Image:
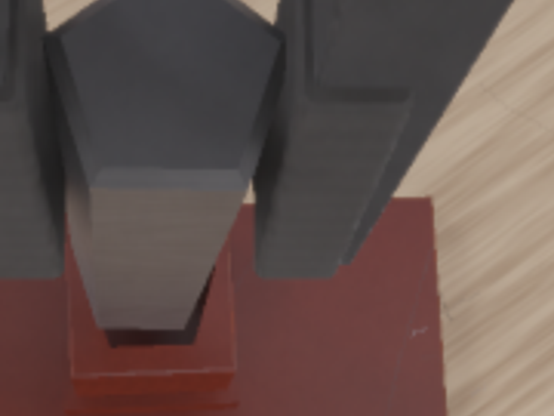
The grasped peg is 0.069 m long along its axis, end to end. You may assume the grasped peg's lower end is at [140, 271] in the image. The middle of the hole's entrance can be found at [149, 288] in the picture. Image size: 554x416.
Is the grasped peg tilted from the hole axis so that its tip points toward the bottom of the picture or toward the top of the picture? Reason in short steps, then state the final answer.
Tip at [140, 271]
50 mm back along its center line: [158, 156]
If it were straight, that would be at [144, 113]
The difference has a component of 41.7 px toward the bottom of the picture
At about 11.41 px/mm, that's 41.7 / 11.41 = 3.7 mm
Its rear end leans asin(3.7 / 50) = 4° that way, so its tip points toward the top of the picture
Final answer: up

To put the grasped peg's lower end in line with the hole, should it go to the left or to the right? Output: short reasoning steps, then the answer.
Tip at [140, 271], hole at [149, 288]
Gap along the axis ≈ 11.0 mm
Pushed straight in, it lands at [140, 292]
Its miss has a component of 9.4 px to the left
Scale that way ≈ 7.2 px/mm
Offset = 9.4 / 7.2 = 1.3 mm
Final answer: right

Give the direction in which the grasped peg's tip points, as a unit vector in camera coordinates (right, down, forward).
[-0.04, 0.01, 1.00]
